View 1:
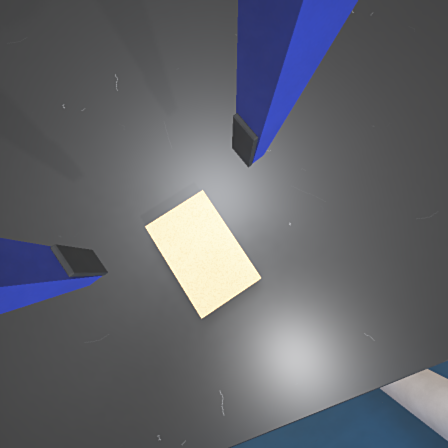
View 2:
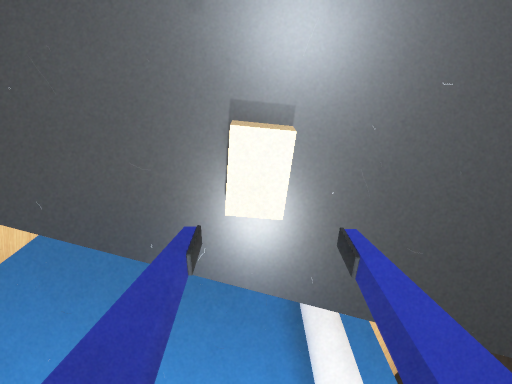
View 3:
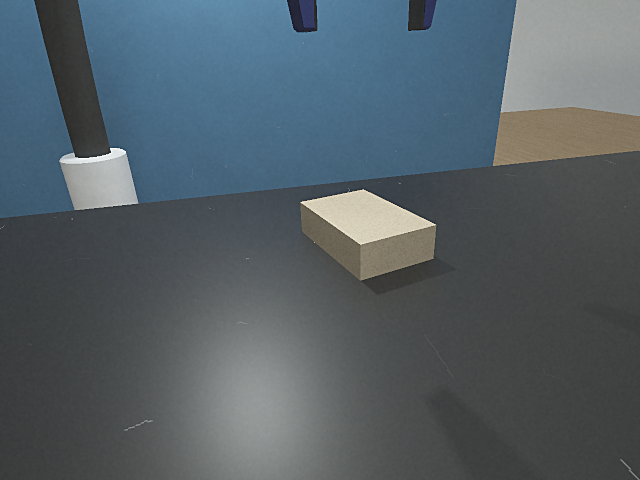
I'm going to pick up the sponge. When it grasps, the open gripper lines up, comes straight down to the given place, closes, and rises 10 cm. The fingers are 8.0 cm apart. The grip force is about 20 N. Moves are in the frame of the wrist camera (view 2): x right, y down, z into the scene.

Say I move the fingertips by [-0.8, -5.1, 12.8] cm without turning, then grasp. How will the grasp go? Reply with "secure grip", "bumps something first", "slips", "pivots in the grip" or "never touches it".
secure grip

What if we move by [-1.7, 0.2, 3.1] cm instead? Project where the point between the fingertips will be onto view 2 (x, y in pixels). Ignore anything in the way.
[243, 232]

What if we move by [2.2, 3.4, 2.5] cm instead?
[300, 279]

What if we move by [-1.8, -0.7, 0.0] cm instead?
[239, 224]

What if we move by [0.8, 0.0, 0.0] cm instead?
[284, 235]

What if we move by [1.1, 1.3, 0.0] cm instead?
[289, 257]

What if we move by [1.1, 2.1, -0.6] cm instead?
[289, 273]

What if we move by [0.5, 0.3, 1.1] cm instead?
[277, 238]

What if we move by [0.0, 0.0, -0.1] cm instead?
[270, 235]
